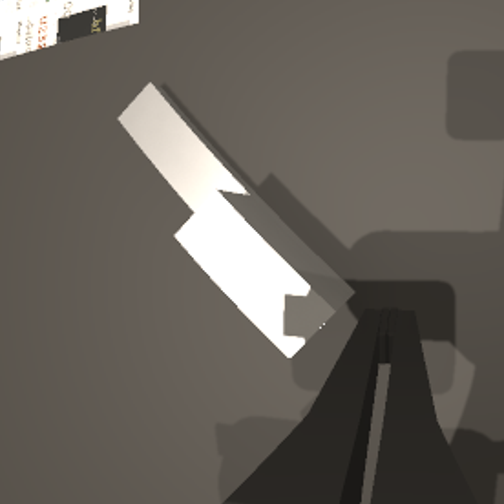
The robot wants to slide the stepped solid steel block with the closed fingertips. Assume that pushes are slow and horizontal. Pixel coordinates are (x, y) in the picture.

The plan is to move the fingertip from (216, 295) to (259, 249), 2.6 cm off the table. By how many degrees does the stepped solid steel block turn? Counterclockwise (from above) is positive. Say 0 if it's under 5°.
14
